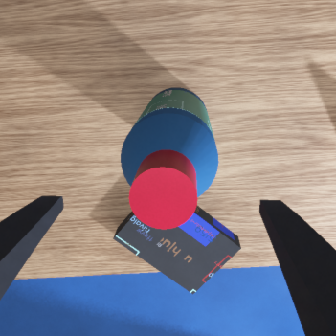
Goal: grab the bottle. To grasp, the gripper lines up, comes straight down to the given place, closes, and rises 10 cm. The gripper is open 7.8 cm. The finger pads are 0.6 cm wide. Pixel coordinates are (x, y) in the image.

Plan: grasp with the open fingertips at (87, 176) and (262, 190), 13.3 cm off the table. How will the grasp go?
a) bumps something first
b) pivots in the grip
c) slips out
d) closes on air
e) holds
e
